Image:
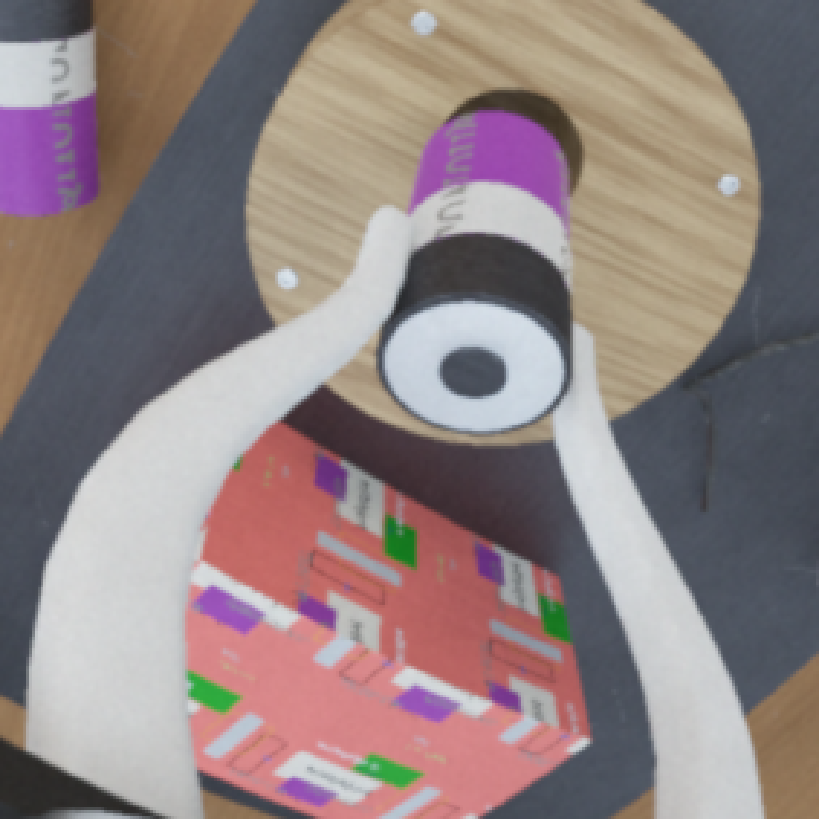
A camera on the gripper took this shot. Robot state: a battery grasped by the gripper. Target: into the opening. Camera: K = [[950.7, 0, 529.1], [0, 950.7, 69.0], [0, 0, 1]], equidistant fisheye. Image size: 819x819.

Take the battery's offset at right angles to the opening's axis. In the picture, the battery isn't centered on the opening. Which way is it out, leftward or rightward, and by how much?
Leftward, 4.0 mm
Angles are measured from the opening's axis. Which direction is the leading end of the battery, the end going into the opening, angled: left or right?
right
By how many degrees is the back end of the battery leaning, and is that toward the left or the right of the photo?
9°, toward the left.
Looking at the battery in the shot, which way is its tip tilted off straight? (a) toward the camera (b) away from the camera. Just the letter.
a
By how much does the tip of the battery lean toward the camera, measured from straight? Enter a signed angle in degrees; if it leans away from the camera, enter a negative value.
10°
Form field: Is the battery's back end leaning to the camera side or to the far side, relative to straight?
The back end leans 10° to the far side.
